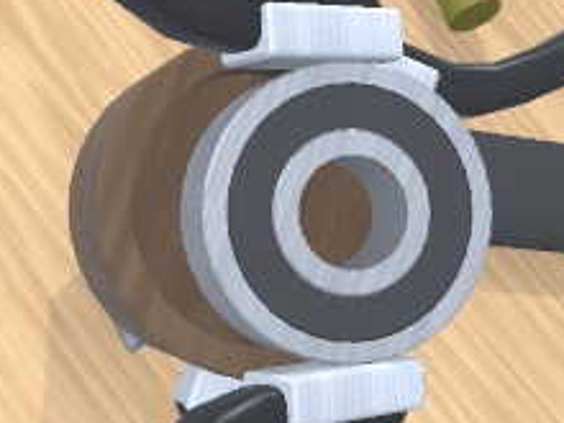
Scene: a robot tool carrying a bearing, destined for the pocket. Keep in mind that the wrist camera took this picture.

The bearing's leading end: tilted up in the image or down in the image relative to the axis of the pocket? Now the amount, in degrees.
0 degrees

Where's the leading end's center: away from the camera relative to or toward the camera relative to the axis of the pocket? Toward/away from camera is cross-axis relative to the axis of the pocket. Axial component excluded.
away

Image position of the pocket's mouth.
(274, 206)

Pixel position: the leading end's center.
(321, 214)

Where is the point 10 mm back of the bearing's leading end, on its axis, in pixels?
(352, 212)

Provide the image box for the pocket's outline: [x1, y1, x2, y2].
[130, 63, 407, 348]

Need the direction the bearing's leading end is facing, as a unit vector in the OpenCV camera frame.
[-0.36, -0.01, 0.93]

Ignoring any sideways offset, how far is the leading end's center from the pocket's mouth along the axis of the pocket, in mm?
3 mm

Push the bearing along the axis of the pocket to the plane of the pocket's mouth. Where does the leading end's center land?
(313, 215)
